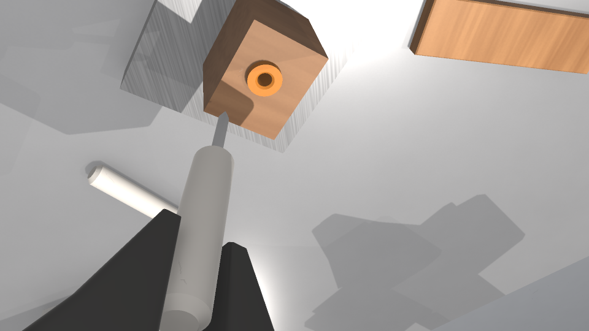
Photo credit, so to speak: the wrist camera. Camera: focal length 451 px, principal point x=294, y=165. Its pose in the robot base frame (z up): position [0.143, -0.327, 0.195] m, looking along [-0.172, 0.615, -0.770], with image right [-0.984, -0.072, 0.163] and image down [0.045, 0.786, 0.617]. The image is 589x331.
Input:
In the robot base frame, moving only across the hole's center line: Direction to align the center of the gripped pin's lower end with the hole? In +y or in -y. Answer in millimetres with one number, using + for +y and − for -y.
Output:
-9
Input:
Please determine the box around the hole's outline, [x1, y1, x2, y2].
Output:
[257, 74, 272, 87]
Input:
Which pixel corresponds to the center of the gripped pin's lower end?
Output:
x=225, y=112
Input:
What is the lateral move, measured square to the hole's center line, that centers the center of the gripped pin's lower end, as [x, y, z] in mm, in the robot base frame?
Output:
[-13.8, -9.1, 0.0]
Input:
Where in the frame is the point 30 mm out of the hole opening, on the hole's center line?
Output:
x=276, y=129
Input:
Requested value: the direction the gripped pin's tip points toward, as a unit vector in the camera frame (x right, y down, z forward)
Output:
[-0.03, -0.54, 0.84]
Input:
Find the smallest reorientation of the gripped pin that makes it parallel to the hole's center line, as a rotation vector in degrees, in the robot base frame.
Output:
[-6, -8, 0]
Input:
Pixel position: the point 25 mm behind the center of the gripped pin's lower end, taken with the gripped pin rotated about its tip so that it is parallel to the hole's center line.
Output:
x=228, y=156
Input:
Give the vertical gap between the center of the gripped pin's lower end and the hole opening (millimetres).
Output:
5 mm
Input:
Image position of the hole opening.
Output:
x=265, y=80
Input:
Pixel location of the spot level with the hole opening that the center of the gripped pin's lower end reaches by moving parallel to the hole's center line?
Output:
x=224, y=104
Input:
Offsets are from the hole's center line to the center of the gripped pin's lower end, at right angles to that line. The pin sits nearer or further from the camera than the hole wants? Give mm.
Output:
Further, 7 mm.
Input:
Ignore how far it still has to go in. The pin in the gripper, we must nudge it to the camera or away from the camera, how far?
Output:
To the camera, 7 mm.
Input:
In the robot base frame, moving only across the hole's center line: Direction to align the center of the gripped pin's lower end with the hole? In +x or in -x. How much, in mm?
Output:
-x, 14 mm
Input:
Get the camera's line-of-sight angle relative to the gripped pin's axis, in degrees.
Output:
26 degrees
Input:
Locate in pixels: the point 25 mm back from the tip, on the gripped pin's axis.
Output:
x=216, y=149
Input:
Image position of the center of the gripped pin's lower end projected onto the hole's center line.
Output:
x=266, y=87
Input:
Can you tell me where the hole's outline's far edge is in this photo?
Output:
x=265, y=87
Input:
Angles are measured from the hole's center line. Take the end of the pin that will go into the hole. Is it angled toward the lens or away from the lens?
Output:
Away from the lens
